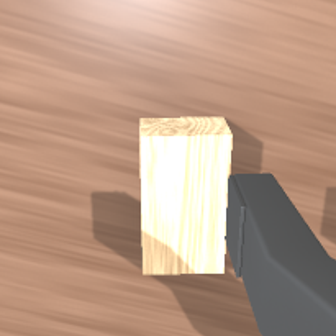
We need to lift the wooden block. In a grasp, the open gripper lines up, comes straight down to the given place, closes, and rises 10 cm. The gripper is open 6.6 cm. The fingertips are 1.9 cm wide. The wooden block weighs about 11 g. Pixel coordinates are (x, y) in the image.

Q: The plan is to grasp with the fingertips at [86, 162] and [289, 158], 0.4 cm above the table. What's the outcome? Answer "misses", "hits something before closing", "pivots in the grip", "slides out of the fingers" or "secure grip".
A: secure grip
